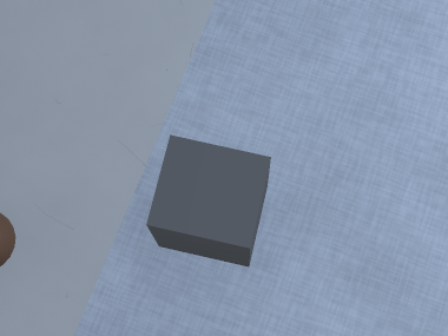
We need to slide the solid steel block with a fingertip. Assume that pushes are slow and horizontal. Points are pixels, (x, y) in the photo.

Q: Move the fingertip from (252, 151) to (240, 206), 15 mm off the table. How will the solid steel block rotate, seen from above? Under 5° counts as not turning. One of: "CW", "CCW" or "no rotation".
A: CW
